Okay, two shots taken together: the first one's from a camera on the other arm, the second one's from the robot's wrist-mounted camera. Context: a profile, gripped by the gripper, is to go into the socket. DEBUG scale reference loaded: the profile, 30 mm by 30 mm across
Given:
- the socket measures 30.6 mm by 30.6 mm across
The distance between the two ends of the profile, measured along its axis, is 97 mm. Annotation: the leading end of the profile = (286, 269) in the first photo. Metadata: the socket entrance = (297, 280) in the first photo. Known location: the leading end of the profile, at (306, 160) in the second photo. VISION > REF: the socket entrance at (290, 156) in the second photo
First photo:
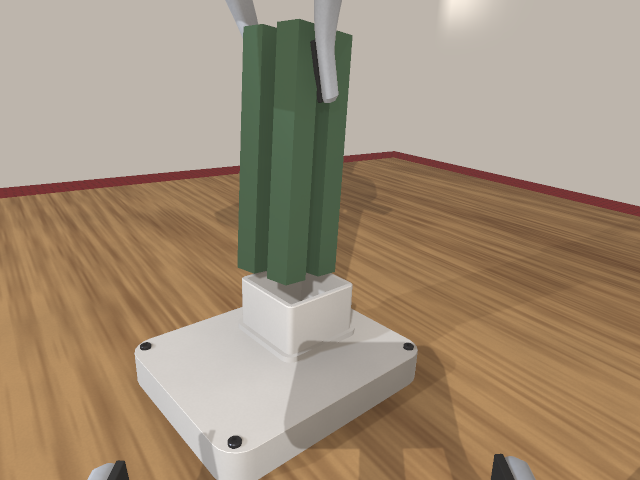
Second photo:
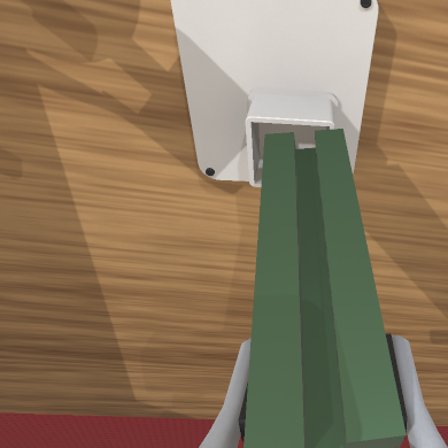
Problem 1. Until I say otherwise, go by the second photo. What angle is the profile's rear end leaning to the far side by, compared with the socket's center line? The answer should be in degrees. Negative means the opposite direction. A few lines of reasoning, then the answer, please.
If it were straight, the profile would be seen about 35° from end-on
It's seen about 41° from end-on
Its rear end leans 41 - 35 = 6° to the far side, so its tip points to the near side
Answer: +6

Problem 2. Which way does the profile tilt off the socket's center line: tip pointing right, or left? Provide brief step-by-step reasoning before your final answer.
Tip at (306, 160)
50 mm back along its center line: (314, 267)
If it were straight, that would be at (303, 256)
The difference has a component of 12.3 px right
At about 3.3 px/mm, that's 12.3 / 3.3 = 3.7 mm
Its rear end leans asin(3.7 / 50) = 4° that way, so its tip points left
Answer: Left

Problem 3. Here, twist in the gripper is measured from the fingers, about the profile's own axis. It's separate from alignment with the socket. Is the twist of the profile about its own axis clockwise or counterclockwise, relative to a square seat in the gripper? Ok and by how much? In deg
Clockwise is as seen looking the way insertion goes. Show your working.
Across its tip, its midline runs from (270, 163) to (343, 158)
Square in the fingers, that would run from (270, 163) to (343, 157)
So it's rolled about 0°
Answer: 0 degrees

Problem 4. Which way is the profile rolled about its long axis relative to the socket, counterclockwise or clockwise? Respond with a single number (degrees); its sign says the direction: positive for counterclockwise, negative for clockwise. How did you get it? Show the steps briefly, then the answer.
Across its tip, its midline runs from (270, 163) to (343, 158)
Matched to the socket, that would run from (269, 160) to (342, 161)
So it's rolled about 6° counterclockwise
Answer: +6

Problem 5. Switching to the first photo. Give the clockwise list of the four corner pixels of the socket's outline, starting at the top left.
(246, 277), (301, 261), (347, 283), (291, 304)

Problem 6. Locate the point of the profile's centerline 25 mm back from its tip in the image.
(289, 213)

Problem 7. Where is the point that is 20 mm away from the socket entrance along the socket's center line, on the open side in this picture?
(297, 236)

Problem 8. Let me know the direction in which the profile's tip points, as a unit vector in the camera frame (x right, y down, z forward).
[-0.06, 0.97, 0.23]

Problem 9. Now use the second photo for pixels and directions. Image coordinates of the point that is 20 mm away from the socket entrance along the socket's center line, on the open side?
(286, 186)

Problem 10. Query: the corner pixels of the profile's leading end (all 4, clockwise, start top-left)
(264, 134), (343, 128), (342, 183), (274, 189)

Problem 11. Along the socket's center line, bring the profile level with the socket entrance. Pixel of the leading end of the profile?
(306, 157)

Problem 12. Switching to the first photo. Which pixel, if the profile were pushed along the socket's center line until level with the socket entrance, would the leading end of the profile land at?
(286, 275)
